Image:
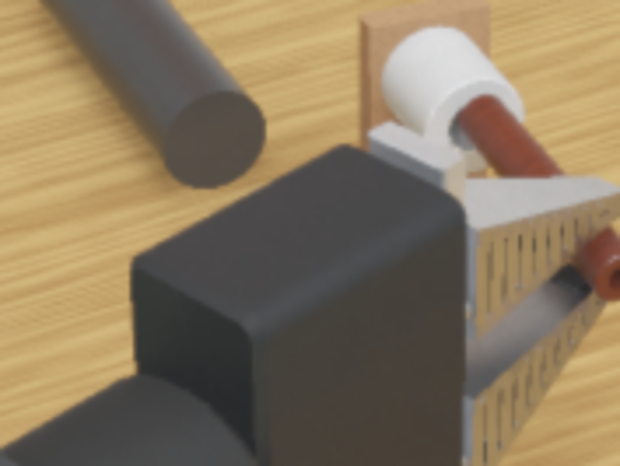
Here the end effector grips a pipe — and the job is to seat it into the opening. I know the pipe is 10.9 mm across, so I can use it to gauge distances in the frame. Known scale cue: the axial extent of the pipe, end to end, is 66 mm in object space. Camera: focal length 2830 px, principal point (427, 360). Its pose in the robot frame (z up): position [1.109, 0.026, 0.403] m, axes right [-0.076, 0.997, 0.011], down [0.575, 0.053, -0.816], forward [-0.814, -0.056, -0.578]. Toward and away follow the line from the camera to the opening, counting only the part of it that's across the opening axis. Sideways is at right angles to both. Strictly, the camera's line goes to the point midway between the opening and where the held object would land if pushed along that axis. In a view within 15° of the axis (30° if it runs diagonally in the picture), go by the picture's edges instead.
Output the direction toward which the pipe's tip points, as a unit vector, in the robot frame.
[-0.89, -0.46, 0.00]
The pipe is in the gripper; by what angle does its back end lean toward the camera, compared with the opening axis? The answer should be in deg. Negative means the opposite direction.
0
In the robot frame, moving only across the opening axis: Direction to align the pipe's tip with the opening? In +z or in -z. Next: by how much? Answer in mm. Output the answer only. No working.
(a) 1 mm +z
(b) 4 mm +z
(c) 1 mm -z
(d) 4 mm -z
d
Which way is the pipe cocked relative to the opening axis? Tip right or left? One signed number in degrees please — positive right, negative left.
0
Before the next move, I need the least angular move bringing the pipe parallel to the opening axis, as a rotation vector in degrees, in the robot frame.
[0, 0, 0]
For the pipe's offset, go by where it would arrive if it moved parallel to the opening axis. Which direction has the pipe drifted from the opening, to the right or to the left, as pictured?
It has drifted to the right.
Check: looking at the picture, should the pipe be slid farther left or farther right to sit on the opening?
Farther left
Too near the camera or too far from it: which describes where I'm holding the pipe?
Too near the camera.
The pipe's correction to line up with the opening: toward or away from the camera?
Away
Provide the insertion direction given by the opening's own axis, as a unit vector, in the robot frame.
[-0.89, -0.46, 0.00]
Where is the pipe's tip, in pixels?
(481, 116)
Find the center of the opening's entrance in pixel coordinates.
(475, 127)
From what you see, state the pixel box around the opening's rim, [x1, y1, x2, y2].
[449, 102, 500, 151]
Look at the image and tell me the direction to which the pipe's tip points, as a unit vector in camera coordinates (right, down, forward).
[-0.39, -0.54, 0.75]
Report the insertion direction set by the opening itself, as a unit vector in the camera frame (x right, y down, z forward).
[-0.39, -0.54, 0.75]
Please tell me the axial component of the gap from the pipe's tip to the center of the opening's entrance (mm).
3 mm
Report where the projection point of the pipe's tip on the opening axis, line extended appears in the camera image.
(479, 132)
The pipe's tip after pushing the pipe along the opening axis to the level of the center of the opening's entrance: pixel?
(476, 111)
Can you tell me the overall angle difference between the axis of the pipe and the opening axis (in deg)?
0°
